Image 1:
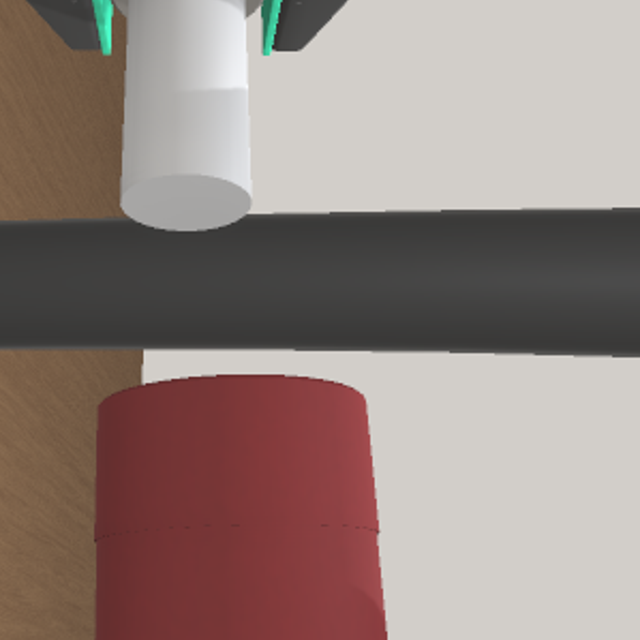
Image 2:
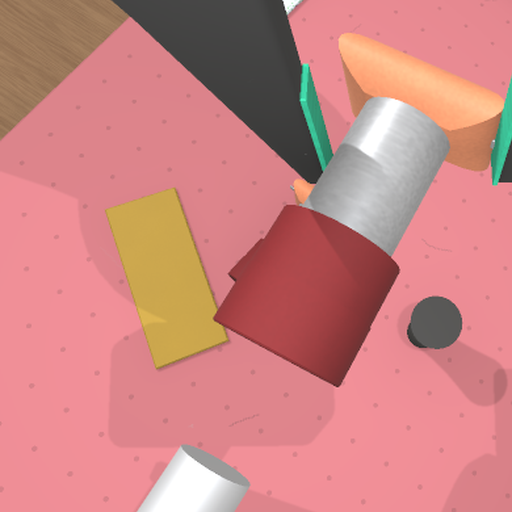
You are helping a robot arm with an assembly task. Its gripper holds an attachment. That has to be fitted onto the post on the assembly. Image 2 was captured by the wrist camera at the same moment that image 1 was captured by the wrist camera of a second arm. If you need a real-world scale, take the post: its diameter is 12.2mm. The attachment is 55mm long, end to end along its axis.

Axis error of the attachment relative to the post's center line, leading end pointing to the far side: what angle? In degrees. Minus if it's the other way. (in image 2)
+1
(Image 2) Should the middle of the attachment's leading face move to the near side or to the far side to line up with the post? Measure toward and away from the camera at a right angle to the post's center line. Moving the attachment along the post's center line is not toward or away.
far side
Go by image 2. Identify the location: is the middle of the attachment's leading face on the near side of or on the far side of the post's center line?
near side
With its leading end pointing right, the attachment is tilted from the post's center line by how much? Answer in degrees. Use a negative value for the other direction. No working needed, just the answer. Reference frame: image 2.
+3
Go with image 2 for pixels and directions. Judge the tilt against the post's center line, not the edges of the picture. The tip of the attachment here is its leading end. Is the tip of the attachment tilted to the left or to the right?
The tip is tilted to the right.
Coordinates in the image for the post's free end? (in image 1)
(186, 204)
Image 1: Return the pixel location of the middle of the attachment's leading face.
(231, 404)
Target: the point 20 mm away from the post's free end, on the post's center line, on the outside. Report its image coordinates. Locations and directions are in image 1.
(185, 422)
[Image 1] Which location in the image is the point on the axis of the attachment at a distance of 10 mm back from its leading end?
(236, 532)
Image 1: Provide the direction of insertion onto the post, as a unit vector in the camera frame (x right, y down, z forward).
[0.00, -0.87, 0.50]
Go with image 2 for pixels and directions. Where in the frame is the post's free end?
(216, 465)
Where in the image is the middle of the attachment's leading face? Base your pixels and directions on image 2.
(276, 354)
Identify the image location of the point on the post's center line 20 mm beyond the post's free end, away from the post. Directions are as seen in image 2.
(289, 350)
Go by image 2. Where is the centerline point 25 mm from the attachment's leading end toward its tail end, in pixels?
(353, 221)
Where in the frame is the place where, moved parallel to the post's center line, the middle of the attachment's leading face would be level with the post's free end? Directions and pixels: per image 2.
(205, 463)
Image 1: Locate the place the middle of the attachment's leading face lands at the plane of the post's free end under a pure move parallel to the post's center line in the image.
(227, 206)
